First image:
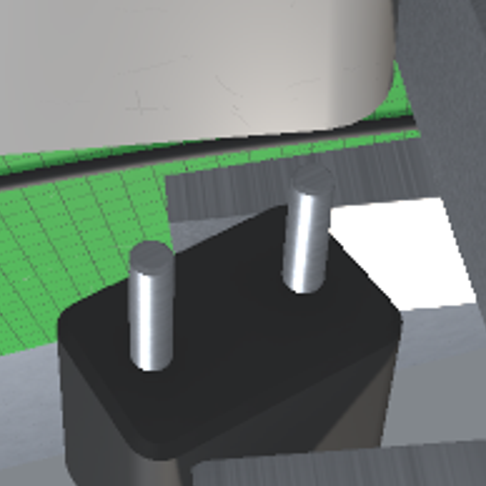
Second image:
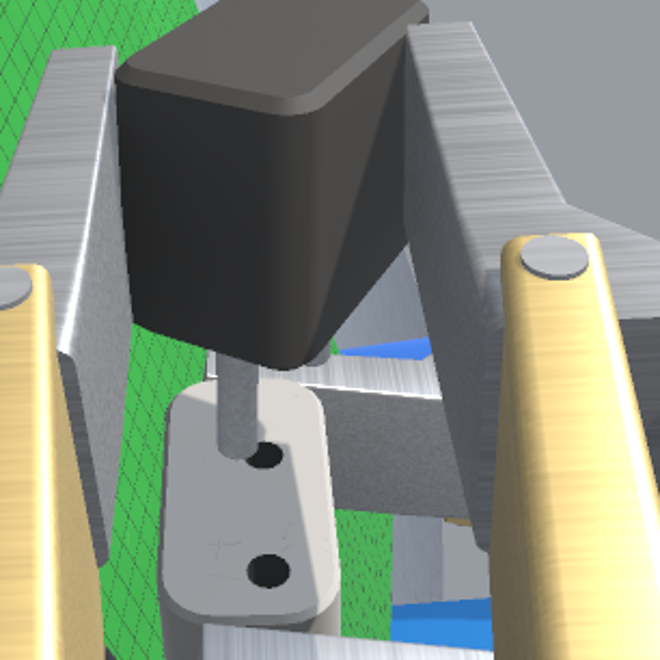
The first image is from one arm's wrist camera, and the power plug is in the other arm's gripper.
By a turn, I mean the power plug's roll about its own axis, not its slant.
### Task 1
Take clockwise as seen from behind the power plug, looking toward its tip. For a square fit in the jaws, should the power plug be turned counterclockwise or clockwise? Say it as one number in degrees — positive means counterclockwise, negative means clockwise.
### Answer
28
